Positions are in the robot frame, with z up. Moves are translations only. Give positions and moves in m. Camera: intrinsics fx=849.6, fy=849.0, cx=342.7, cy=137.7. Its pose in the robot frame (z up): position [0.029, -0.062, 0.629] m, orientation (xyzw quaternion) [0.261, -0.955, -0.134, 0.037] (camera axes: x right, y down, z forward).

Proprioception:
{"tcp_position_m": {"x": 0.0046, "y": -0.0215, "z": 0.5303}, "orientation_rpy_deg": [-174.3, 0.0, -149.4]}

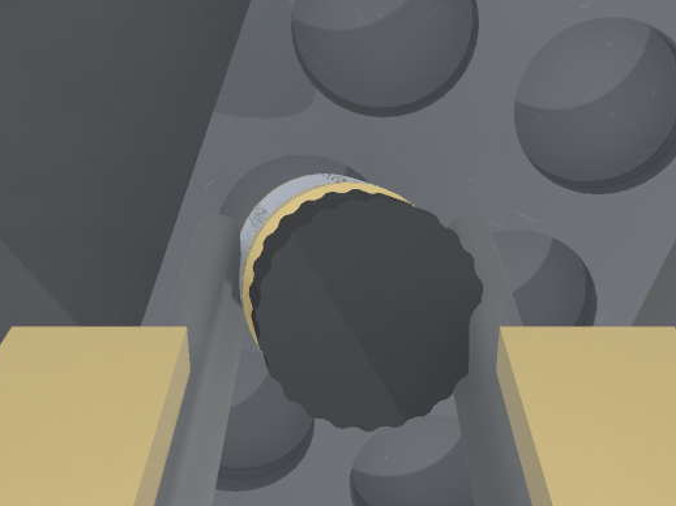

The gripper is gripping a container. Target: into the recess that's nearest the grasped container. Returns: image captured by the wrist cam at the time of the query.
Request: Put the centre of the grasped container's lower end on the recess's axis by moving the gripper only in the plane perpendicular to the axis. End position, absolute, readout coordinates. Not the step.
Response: {"x": 0.0063, "y": -0.0184, "z": 0.5303}
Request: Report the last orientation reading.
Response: [-174.3, 0.0, -149.4]
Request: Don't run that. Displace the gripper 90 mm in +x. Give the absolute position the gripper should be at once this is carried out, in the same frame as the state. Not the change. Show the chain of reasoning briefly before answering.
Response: Now at {"x": 0.0046, "y": -0.0215, "z": 0.5303}
Move by {"x": 0.0900, "y": 0.0000, "z": 0.0000}
x: 0.0046 + 0.0900 = 0.0946
y: -0.0215 + 0.0000 = -0.0215
z: 0.5303 + 0.0000 = 0.5303
=> {"x": 0.0946, "y": -0.0215, "z": 0.5303}
